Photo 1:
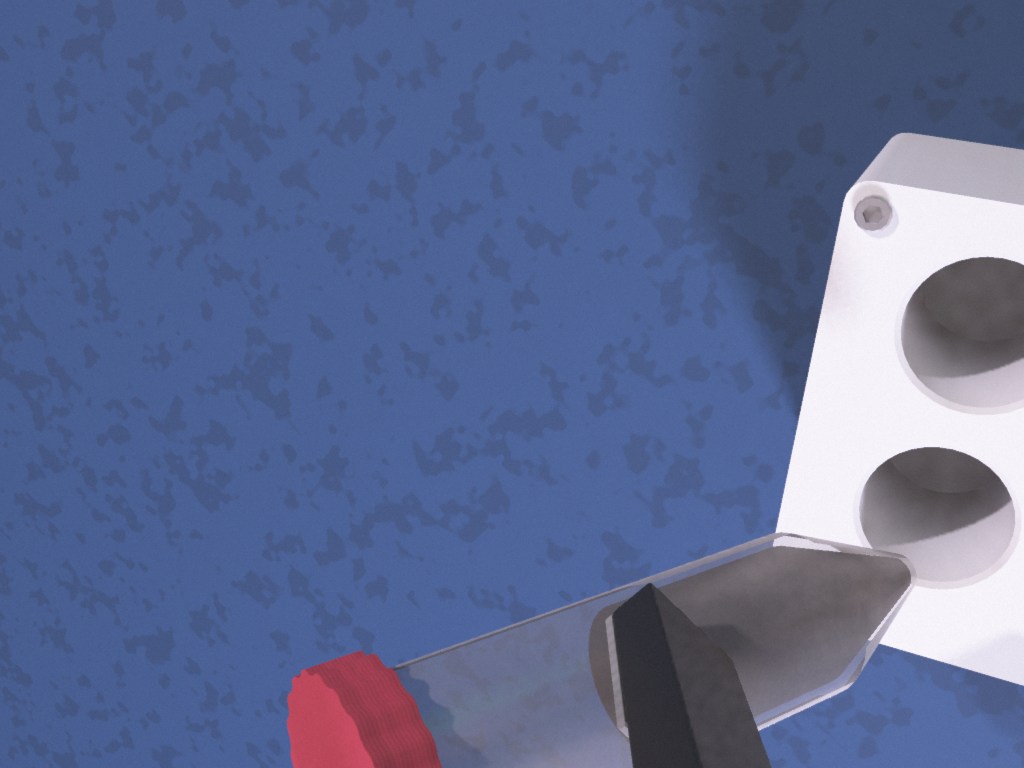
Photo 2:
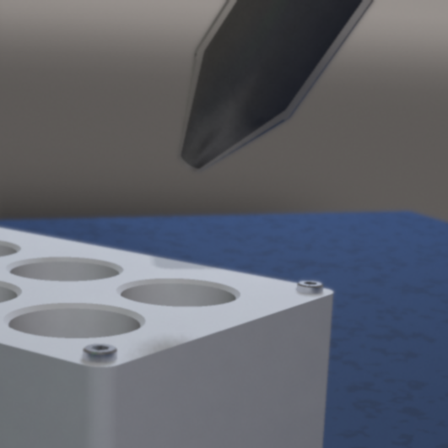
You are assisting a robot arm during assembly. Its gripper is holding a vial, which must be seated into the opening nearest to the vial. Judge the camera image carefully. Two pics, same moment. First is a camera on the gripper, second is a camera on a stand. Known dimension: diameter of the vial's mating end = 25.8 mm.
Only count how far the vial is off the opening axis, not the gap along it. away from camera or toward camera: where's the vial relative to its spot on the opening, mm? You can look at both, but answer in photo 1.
toward camera, 3 mm
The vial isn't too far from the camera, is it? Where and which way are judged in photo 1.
No, it isn't.
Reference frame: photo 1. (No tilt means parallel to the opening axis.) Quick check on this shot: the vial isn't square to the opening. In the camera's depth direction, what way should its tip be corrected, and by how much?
Away from the camera, 2°
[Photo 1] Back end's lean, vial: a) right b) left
b
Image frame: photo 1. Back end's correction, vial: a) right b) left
a
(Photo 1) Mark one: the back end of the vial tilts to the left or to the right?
left
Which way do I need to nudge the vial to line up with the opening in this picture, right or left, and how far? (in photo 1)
Right, 4 mm
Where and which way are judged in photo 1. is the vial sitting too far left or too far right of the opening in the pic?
too far left
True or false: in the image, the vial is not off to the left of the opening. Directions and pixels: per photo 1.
False
